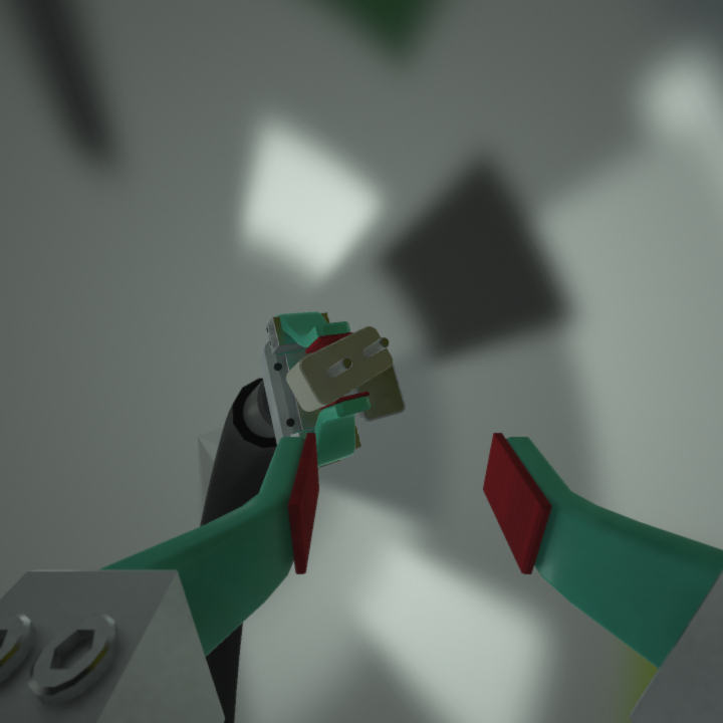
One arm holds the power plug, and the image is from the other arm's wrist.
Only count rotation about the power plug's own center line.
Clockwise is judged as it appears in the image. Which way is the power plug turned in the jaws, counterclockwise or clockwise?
counterclockwise
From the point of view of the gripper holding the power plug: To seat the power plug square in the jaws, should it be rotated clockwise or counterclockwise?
counterclockwise
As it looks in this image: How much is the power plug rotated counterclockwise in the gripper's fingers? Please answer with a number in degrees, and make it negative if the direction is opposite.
+17
